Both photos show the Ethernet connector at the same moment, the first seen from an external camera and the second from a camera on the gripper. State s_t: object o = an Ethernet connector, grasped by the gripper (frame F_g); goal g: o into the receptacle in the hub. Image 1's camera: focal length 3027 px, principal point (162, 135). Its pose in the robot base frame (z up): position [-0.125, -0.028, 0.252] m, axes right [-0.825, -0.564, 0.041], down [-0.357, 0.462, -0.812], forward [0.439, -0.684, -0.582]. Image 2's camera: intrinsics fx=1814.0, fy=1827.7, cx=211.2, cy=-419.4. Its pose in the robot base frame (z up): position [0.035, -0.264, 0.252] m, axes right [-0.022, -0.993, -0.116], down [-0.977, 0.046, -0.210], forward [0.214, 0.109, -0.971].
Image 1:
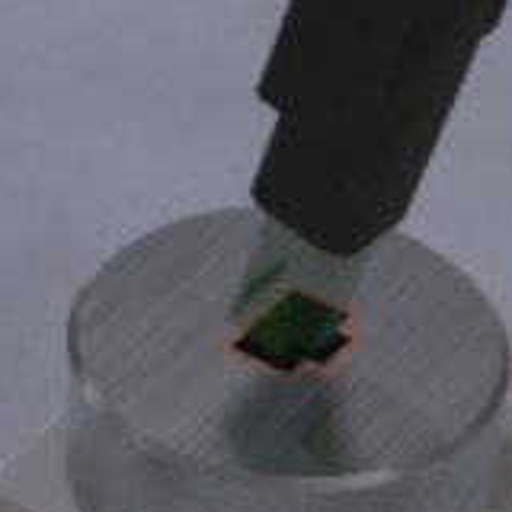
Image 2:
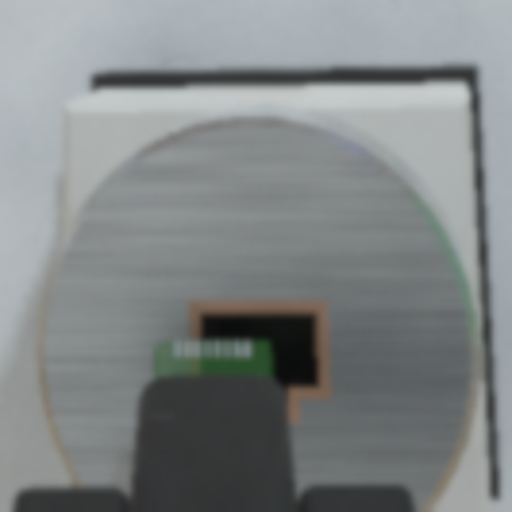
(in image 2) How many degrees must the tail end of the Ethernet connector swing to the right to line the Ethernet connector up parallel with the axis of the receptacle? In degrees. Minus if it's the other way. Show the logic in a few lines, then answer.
Leading end at (212, 372)
20 mm back along its center line: (213, 468)
If it were straight, that would be at (187, 419)
The difference has a component of 25.2 px to the right
At about 10.9 px/mm, that's 25.2 / 10.9 = 2.3 mm
Its tail end leans asin(2.3 / 20) = 7° that way, so its leading end points to the left
Answer: -7

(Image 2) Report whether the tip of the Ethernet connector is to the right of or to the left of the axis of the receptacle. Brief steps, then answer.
Leading end at (212, 372), receptacle at (259, 349)
Gap along the axis ≈ 5.5 mm
Pushed straight in, it lands at (218, 361)
Its miss has a component of 40.6 px to the left
Scale that way ≈ 9.5 px/mm
Offset = 40.6 / 9.5 = 4.3 mm
Answer: Left

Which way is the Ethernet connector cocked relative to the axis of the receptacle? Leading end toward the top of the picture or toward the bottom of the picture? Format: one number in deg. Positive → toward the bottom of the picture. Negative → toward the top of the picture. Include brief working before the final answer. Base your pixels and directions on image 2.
Leading end at (212, 372)
20 mm back along its center line: (213, 468)
If it were straight, that would be at (187, 419)
The difference has a component of 49.9 px toward the bottom of the picture
At about 11.92 px/mm, that's 49.9 / 11.92 = 4.2 mm
Its tail end leans asin(4.2 / 20) = 12° that way, so its leading end points toward the top of the picture
Answer: -12

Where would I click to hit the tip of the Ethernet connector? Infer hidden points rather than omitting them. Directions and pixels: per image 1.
(281, 315)

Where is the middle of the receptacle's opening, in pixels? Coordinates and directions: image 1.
(290, 331)

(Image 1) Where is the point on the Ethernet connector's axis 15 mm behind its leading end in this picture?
(326, 206)

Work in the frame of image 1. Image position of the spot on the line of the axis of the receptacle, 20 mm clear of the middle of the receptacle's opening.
(303, 178)

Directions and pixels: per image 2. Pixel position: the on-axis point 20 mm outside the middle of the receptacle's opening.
(240, 392)

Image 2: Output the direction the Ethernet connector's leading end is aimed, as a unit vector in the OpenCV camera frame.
[0.00, 0.00, 1.00]

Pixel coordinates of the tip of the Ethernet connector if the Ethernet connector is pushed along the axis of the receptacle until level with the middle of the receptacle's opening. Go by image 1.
(278, 356)
